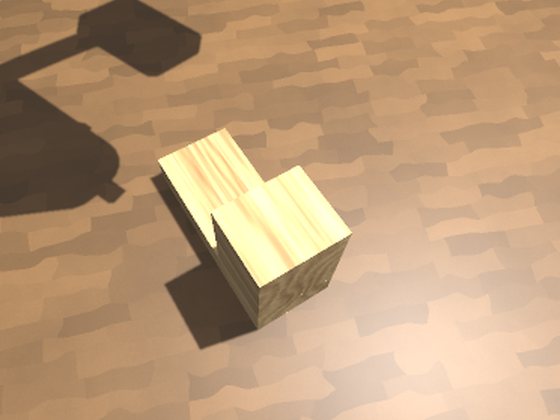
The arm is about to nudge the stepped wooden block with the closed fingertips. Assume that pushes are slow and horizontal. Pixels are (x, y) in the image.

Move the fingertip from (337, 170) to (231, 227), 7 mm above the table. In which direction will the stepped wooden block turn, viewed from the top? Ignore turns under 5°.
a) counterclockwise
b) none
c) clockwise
a
